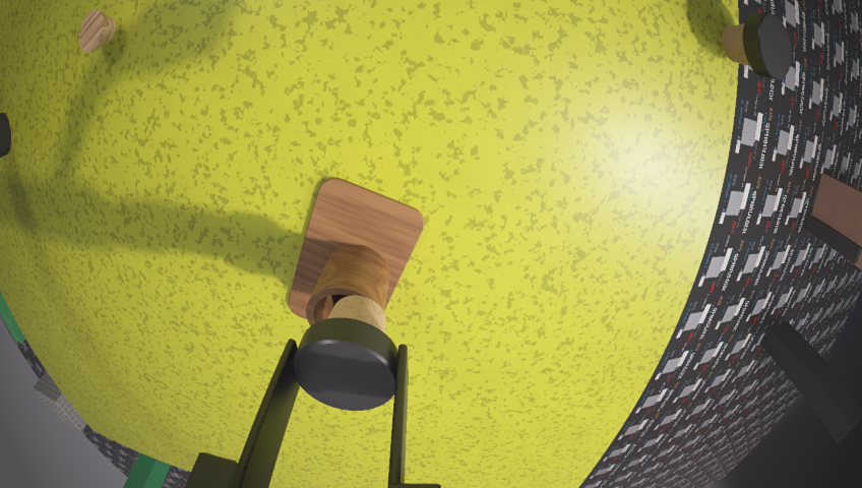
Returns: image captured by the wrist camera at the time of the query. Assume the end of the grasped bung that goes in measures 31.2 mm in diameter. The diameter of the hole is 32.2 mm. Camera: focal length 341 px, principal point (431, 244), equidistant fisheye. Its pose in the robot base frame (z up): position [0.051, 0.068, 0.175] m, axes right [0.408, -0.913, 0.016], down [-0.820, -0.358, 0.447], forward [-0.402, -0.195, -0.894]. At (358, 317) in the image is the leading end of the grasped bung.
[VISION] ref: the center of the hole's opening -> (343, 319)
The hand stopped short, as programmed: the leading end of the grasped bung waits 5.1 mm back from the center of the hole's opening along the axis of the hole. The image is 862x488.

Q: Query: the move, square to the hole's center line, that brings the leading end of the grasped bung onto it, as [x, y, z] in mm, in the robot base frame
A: [-9.4, 6.5, 0.0]
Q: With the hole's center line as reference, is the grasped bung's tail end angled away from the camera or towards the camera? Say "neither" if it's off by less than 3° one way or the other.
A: neither
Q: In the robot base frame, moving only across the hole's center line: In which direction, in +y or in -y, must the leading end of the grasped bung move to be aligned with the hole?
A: +y
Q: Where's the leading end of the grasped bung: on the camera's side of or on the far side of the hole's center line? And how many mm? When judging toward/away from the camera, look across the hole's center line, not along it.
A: Camera's side, 8.9 mm
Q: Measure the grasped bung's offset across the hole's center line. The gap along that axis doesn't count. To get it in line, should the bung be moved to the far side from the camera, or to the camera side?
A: To the far side from the camera, 8.9 mm.
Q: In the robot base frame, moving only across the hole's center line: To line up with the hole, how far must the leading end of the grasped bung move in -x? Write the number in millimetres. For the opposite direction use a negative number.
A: 9.4
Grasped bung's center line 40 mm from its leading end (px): (344, 378)
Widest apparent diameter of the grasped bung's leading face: 54 px
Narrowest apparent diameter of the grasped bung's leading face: 40 px
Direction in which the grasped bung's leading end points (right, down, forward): [-0.02, -0.45, 0.89]
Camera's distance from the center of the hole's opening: 18.0 cm
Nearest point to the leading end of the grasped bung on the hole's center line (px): (341, 326)
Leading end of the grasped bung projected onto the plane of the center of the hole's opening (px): (360, 311)
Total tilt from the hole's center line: 0°
